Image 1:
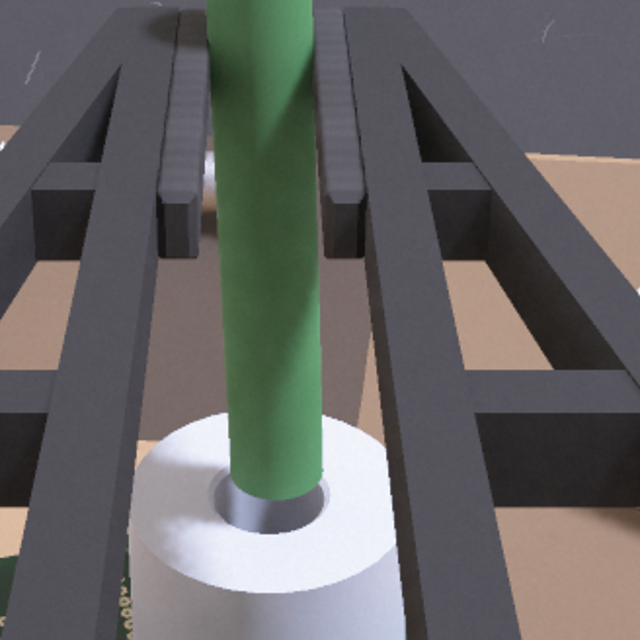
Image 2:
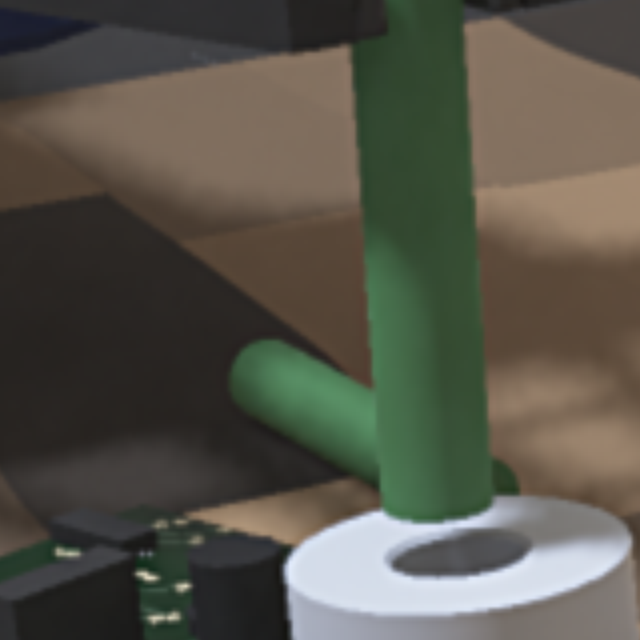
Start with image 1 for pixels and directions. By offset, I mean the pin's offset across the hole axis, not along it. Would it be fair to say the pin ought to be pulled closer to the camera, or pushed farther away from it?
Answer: pushed
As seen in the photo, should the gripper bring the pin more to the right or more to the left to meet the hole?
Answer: It should bring it more to the left.
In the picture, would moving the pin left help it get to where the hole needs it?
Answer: Yes
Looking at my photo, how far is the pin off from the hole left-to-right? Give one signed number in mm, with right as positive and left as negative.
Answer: +0.6 mm
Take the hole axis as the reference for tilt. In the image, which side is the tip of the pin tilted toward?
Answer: Right
